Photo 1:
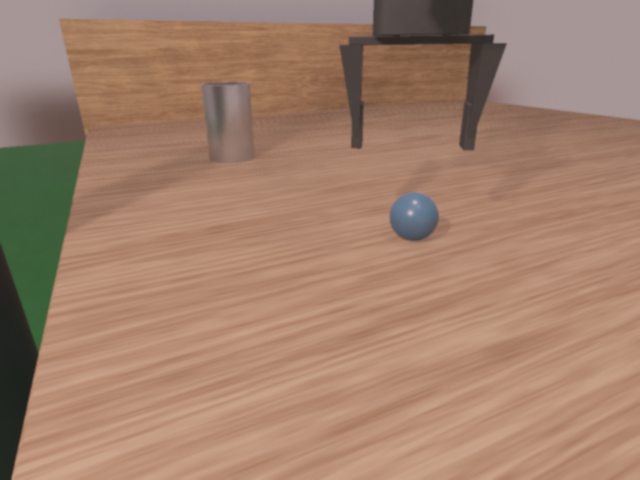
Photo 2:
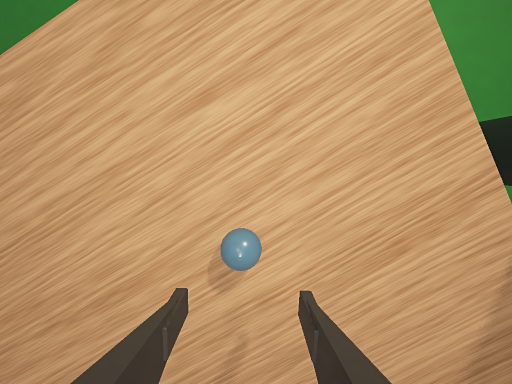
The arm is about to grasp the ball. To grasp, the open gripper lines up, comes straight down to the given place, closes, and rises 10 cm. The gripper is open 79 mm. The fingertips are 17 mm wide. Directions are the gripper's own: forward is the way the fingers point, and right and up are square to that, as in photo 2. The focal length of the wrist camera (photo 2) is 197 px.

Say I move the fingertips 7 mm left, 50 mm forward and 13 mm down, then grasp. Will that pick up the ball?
No

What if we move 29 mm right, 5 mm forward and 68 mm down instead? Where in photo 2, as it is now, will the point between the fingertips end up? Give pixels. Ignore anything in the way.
(279, 376)

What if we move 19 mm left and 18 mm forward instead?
(221, 285)

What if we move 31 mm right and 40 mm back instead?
(299, 357)

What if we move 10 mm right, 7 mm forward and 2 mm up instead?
(258, 292)
